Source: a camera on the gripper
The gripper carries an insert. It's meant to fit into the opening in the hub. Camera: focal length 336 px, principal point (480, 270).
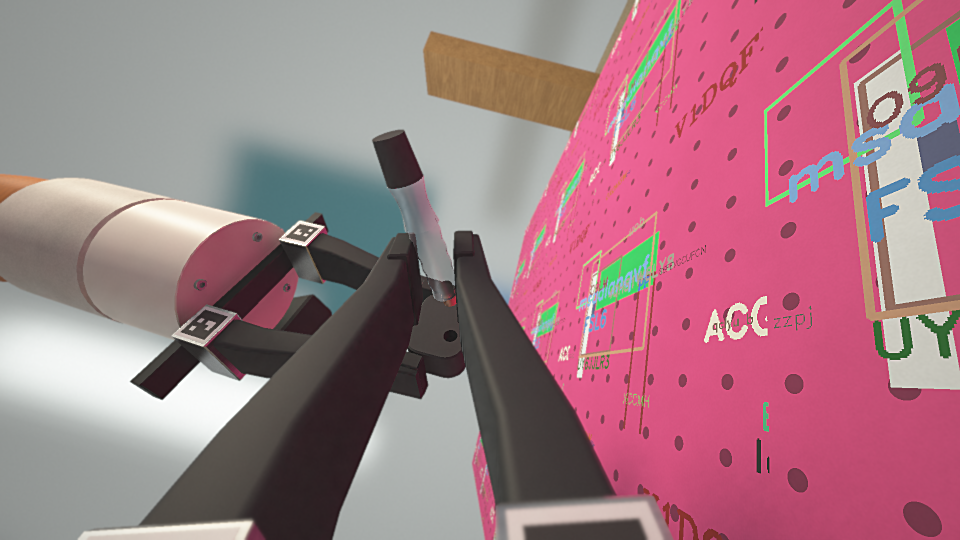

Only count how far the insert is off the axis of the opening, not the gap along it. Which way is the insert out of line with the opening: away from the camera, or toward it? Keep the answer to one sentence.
It is out of line toward the camera.
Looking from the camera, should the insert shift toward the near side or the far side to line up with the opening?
Far side
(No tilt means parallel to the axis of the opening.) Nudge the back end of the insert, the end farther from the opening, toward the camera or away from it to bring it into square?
Toward the camera
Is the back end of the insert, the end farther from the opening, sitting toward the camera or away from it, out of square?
Away from it
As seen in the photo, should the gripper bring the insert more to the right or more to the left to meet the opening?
It should bring it more to the left.
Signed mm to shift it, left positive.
1.8 mm
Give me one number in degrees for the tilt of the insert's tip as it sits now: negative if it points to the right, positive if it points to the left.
-11°
